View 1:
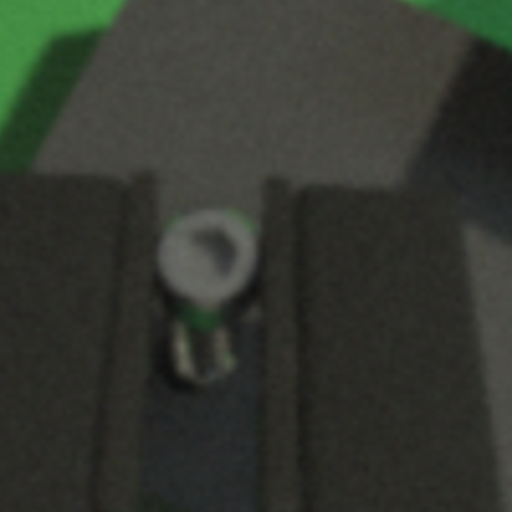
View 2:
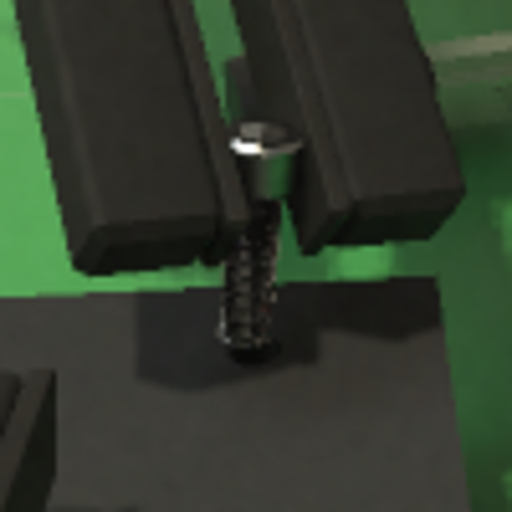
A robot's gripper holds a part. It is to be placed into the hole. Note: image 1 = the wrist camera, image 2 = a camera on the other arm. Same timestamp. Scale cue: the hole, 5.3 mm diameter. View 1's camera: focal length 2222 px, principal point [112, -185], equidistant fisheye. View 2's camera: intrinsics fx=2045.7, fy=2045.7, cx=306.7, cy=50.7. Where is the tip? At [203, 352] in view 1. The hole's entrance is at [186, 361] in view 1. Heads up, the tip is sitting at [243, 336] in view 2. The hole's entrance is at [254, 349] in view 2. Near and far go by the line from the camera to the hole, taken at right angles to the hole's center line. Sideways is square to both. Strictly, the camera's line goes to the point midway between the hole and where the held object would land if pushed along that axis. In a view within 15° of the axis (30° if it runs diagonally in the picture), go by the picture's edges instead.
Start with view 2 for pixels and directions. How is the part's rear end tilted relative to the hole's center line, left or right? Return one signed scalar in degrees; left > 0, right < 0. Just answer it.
-8.4
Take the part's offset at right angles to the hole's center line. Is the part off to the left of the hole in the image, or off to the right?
It's off to the left.
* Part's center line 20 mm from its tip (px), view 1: [207, 260]
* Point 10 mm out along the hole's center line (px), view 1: [209, 318]
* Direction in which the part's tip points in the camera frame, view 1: [0.02, 0.54, 0.84]
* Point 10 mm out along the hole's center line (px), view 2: [247, 260]
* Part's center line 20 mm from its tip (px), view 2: [262, 143]
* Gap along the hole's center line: 2 mm
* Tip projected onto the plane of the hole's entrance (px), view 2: [244, 353]
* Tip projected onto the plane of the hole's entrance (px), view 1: [199, 360]
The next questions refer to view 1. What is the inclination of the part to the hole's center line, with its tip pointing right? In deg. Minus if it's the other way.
8.1
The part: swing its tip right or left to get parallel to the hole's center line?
Left
